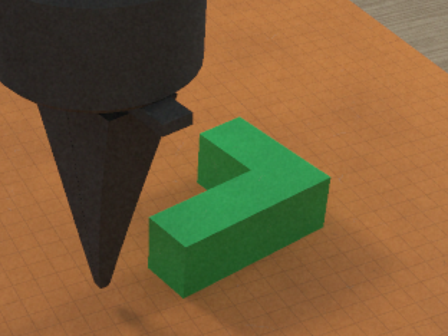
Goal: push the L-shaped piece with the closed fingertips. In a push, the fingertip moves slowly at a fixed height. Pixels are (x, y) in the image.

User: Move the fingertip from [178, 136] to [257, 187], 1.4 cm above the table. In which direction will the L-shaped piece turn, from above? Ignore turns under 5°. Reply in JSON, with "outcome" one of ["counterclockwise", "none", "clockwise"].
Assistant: {"outcome": "clockwise"}
